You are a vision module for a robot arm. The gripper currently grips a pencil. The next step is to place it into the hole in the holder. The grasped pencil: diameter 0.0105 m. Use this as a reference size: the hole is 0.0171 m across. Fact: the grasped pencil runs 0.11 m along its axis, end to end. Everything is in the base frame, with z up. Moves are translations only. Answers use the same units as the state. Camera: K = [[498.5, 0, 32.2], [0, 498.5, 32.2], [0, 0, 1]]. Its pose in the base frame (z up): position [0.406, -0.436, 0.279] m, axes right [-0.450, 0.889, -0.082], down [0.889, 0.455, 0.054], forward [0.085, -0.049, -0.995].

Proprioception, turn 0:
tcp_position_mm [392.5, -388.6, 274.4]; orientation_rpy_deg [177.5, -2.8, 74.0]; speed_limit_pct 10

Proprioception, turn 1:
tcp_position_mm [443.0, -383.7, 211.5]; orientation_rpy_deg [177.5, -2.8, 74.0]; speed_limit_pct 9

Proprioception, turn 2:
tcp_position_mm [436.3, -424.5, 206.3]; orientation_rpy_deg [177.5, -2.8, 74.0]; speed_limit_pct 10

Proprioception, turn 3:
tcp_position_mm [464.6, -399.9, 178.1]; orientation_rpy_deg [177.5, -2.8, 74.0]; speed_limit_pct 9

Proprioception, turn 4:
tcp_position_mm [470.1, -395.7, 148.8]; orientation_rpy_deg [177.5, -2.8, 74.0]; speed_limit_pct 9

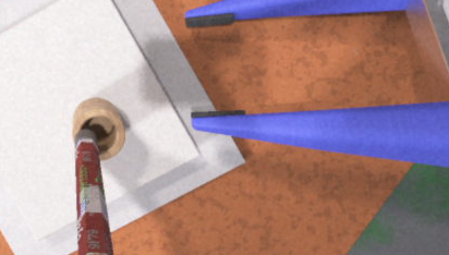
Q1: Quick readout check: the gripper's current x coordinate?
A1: 470.1
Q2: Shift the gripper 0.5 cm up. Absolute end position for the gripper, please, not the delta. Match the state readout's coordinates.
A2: [470.1, -395.7, 153.8]
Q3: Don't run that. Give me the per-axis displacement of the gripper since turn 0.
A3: [77.6, -7.1, -125.6]
